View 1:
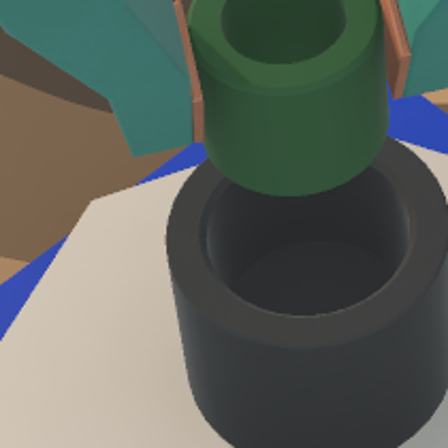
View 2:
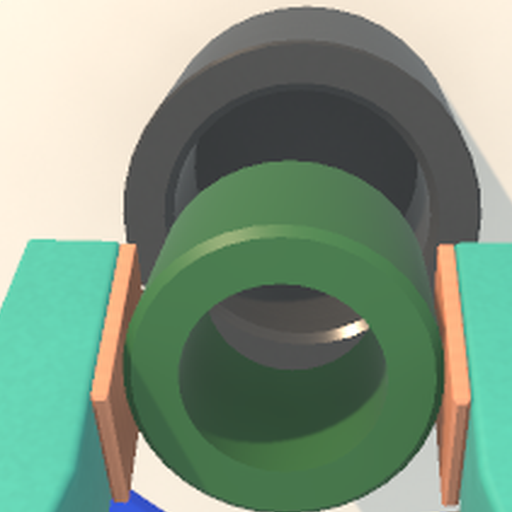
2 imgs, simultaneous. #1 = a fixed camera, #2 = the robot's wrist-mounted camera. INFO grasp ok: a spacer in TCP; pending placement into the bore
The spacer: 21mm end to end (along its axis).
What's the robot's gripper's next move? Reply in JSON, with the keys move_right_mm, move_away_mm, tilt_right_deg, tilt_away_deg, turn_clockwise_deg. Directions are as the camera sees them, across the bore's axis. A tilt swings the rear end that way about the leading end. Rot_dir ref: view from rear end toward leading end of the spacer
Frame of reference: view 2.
{"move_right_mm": 0.3, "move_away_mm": -0.3, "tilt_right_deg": 0, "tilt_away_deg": 0, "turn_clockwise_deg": 0}
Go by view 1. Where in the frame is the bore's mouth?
(307, 226)
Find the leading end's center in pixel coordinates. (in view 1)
(294, 121)
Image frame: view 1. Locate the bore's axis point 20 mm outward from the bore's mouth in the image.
(298, 136)
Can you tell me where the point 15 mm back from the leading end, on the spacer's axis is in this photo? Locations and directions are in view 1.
(287, 46)
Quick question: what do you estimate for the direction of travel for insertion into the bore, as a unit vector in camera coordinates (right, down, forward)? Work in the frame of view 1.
[0.05, 0.74, 0.67]
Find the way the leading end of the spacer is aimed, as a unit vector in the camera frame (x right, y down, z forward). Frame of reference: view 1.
[0.05, 0.74, 0.67]
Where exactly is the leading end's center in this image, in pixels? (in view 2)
(291, 291)
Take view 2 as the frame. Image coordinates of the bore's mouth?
(301, 217)
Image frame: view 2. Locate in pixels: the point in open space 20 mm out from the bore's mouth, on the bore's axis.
(296, 276)
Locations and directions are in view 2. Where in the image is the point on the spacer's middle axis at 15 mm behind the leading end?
(285, 352)
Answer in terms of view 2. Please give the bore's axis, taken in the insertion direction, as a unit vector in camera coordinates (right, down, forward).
[0.00, -0.13, 0.99]
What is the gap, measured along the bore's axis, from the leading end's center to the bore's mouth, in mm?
23
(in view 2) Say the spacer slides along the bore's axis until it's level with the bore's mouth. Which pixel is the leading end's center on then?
(298, 219)
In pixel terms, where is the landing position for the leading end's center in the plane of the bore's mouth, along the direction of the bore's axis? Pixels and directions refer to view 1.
(305, 228)
